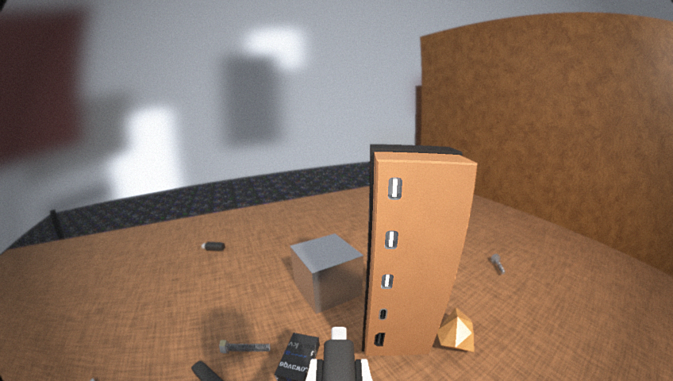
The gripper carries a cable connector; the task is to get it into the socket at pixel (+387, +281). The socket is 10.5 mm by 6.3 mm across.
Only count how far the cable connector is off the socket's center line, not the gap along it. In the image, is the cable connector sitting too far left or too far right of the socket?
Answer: Left

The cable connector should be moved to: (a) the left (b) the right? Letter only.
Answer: b

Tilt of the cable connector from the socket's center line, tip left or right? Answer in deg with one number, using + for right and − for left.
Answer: -6

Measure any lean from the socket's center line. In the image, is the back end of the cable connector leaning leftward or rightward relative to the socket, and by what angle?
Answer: Rightward, 6°

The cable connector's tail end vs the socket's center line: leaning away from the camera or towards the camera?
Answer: away

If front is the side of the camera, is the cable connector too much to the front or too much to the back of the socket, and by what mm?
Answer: Too much to the front, 1.2 mm.
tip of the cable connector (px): (338, 333)
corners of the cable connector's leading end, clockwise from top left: (331, 326), (346, 326), (345, 339), (331, 339)
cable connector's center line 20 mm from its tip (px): (339, 374)
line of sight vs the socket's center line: 39°
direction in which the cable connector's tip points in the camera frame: [0.00, -0.41, 0.91]
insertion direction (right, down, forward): [0.11, -0.31, 0.94]
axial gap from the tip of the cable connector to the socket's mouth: 37.4 mm
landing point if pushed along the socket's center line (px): (346, 280)
